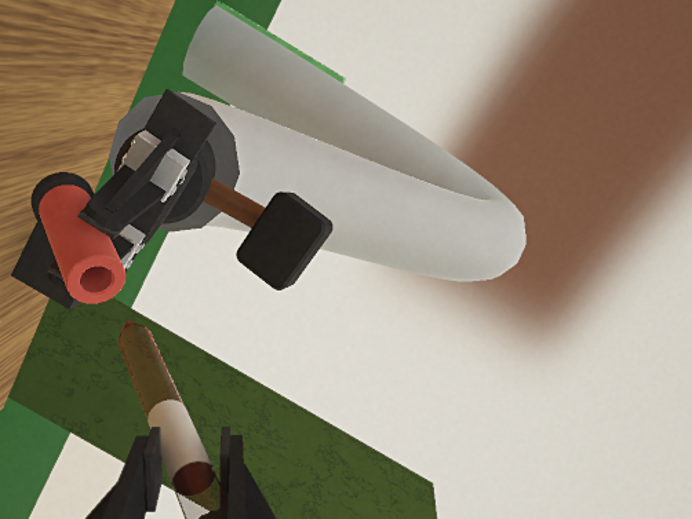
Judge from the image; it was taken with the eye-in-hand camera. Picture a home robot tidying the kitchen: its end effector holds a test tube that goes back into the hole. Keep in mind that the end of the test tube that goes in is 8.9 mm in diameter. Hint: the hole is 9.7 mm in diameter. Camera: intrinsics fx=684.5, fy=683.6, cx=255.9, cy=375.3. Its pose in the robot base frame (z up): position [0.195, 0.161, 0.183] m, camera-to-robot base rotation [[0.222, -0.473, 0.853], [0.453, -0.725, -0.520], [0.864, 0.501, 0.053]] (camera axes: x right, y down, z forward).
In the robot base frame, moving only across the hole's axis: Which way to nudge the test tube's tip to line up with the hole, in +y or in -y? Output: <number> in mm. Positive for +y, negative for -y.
-3.6
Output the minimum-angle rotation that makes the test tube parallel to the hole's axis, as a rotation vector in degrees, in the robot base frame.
[6, 9, 7]
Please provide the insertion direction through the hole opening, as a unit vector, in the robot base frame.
[0.76, 0.00, -0.65]
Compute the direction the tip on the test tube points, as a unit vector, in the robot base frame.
[0.83, -0.17, -0.52]
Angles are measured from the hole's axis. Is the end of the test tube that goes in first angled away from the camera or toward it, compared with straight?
away
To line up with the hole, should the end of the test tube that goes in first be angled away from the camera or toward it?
toward
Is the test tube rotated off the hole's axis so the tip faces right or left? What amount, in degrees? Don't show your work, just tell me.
0.7° right
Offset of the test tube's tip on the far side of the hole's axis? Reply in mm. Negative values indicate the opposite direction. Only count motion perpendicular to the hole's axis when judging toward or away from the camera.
-1.8
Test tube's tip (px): x=129, y=324
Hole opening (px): x=96, y=280
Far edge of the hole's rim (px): x=101, y=292
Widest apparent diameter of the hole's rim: 33 px
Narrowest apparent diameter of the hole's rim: 26 px
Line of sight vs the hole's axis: 39.6°
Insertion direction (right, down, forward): [-0.40, -0.69, 0.61]
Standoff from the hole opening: 24.4 mm
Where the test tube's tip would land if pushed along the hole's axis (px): x=105, y=272
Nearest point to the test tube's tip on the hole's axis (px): x=119, y=334
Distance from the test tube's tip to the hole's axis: 3.9 mm
